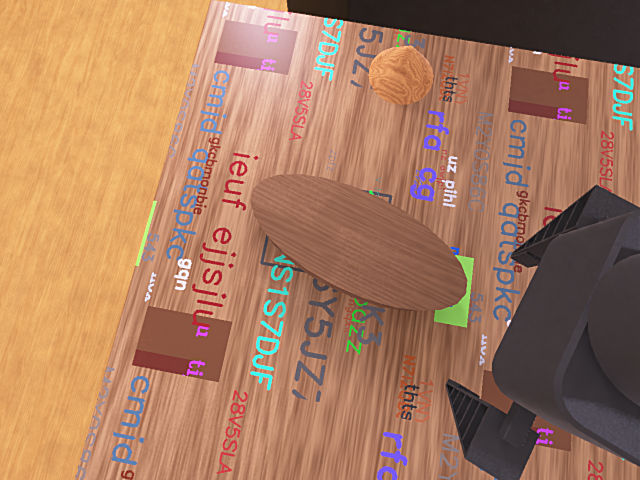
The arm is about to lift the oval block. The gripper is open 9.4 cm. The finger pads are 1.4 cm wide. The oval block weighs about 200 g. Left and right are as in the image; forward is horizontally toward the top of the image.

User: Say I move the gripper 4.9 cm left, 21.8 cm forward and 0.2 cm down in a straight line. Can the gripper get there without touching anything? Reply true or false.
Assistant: false
